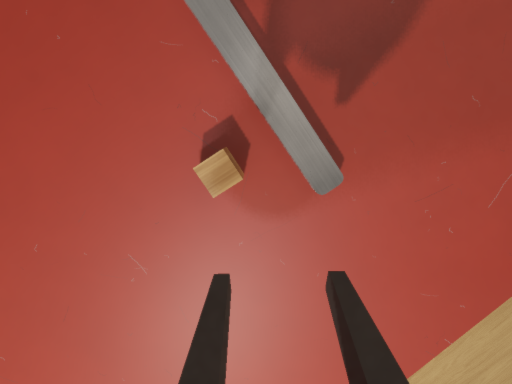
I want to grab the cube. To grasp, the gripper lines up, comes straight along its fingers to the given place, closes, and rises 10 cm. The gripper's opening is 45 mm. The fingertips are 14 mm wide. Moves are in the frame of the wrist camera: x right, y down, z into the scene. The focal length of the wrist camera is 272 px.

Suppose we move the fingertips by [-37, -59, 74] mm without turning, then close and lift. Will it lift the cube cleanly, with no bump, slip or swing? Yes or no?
Yes

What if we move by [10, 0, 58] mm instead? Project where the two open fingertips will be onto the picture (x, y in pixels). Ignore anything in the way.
[253, 253] and [319, 251]

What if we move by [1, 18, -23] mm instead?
[228, 348] and [345, 345]

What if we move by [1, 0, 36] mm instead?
[238, 261] and [313, 259]

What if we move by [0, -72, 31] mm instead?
[235, 140] and [312, 138]

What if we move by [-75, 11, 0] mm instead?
[70, 305] and [167, 303]

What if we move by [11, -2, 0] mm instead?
[254, 277] and [350, 275]

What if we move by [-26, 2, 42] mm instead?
[194, 262] and [266, 261]
